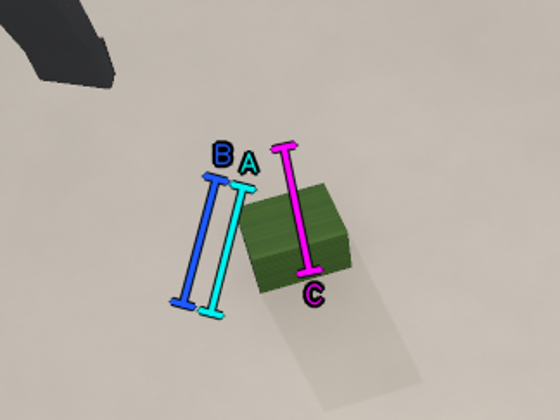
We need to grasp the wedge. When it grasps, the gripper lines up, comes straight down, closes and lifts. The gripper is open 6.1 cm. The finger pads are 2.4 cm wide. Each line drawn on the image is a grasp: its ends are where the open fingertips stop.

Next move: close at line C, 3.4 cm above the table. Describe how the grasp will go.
The fingers miss it, and close on air.
